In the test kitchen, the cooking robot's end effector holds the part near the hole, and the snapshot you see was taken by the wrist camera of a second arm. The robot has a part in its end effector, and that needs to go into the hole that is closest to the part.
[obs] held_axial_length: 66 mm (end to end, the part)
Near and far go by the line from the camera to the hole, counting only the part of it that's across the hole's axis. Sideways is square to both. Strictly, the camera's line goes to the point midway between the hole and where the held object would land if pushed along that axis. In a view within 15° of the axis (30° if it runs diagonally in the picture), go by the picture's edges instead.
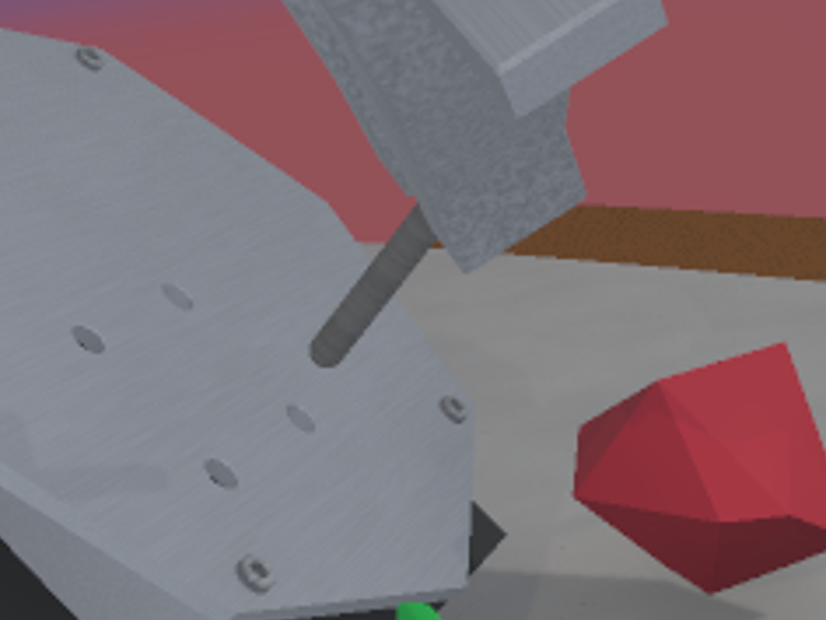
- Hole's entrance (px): [222, 473]
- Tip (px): [318, 362]
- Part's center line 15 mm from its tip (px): [374, 289]
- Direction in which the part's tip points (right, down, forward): [-0.44, 0.66, 0.61]
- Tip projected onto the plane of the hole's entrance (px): [221, 473]
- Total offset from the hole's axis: 0.3 mm
